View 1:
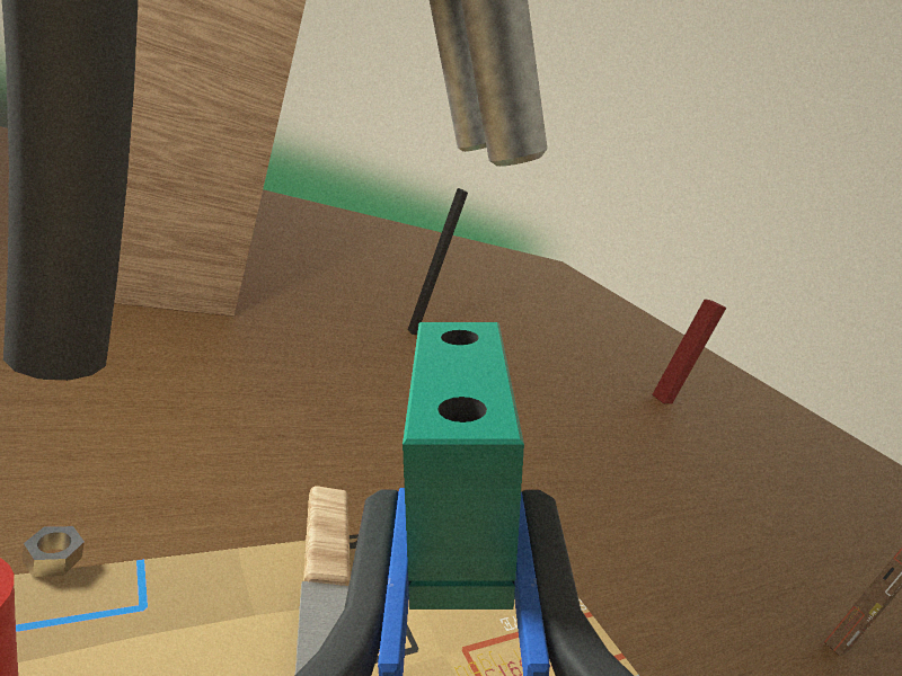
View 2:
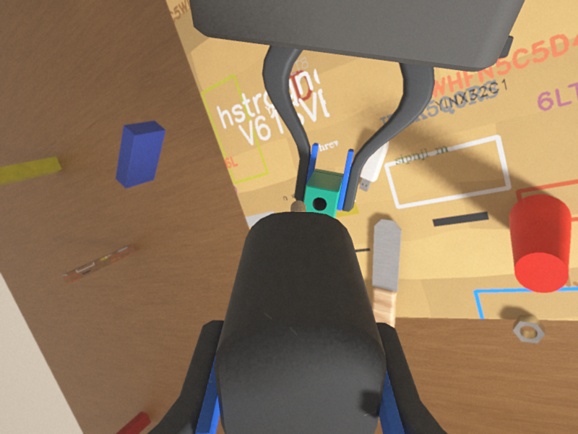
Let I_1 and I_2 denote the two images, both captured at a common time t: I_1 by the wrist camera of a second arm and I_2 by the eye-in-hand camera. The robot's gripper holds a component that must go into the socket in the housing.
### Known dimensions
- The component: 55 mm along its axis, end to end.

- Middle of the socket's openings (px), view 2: (315, 227)
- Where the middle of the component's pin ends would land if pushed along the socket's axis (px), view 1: (487, 404)
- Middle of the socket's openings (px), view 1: (460, 368)
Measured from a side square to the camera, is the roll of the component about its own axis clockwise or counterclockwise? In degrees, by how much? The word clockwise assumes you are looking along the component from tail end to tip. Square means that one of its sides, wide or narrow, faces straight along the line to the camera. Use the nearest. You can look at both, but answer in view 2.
1° clockwise
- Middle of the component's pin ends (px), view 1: (495, 153)
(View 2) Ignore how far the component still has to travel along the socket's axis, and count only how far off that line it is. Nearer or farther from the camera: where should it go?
farther
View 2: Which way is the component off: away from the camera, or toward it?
toward
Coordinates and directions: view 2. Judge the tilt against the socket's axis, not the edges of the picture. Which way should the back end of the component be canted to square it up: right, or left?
It should be canted left.
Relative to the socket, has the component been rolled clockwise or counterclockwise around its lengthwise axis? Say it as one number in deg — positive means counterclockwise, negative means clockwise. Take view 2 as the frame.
+7
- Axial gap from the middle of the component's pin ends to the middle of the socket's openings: 26 mm
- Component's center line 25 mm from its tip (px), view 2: (298, 287)
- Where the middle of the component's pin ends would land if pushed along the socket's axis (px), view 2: (311, 204)
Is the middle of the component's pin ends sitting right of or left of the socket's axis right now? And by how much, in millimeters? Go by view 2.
4 mm left
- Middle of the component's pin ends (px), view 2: (297, 236)
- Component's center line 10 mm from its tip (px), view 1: (474, 29)
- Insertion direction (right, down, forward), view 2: [0.22, -0.38, 0.90]
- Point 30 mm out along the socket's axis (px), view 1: (463, 104)
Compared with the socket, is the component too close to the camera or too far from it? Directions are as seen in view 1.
Too close
